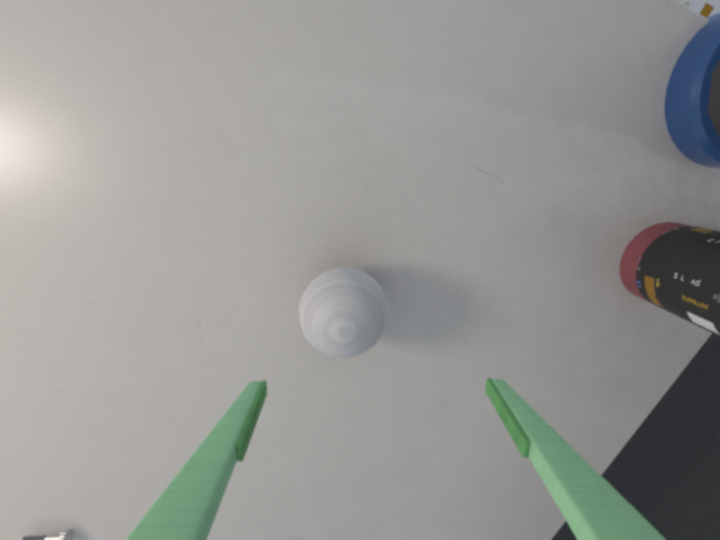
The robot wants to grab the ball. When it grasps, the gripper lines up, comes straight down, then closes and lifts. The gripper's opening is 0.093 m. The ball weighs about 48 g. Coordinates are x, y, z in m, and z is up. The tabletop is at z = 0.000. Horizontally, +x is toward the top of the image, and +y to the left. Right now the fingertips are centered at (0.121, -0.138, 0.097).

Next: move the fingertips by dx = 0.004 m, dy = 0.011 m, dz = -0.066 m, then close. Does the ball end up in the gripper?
Yes.

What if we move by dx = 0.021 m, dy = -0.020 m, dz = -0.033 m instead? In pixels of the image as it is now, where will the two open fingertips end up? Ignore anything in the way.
(319, 310) and (507, 309)

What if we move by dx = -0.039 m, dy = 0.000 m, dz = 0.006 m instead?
(270, 472) and (481, 469)
